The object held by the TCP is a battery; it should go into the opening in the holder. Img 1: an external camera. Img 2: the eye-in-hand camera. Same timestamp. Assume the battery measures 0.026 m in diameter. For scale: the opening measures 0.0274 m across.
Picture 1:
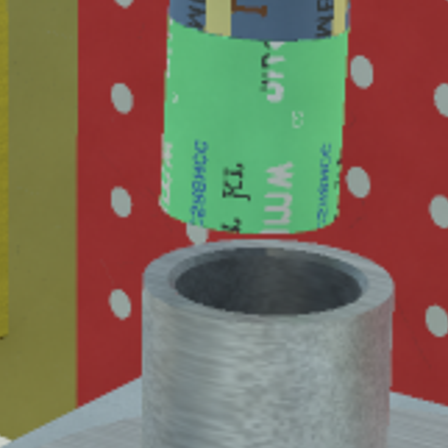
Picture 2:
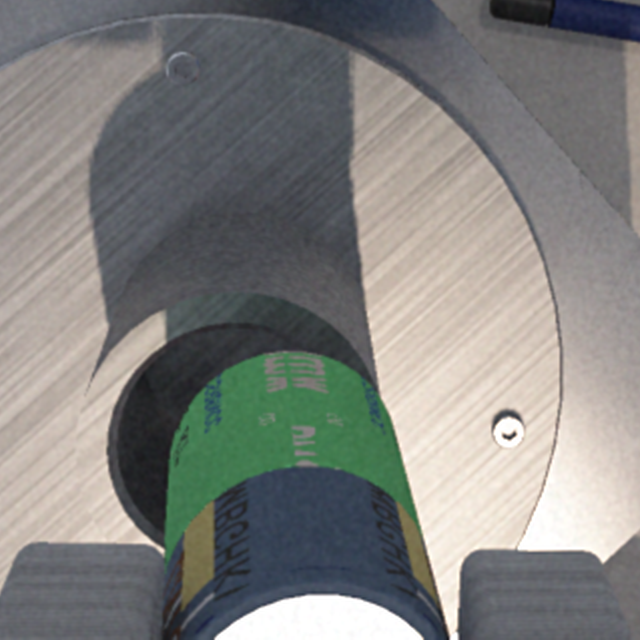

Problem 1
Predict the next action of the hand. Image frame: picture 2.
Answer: Swing the battery's rear end 3° left and 2° closer to the camera, pivoting on its tip. Move the battery 6.2 mm left and 1.7 mm farther from the camera. Then slide it straight in.
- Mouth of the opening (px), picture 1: (268, 280)
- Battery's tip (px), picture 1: (249, 211)
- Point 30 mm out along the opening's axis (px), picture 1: (273, 86)
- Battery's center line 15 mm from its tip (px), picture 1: (254, 112)
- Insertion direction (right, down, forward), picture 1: [-0.09, 0.91, 0.40]
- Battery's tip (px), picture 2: (284, 461)
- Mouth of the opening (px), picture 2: (231, 444)
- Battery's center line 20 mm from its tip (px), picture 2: (293, 549)
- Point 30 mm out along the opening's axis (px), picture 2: (221, 563)
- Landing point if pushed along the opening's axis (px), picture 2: (284, 430)
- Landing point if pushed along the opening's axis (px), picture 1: (247, 267)
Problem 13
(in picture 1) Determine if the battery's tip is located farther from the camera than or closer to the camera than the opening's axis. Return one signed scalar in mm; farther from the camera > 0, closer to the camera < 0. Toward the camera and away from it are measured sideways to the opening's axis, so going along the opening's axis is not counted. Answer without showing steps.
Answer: 5.7
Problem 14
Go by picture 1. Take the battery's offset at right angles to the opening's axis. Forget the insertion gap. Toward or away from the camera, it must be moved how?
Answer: Toward the camera
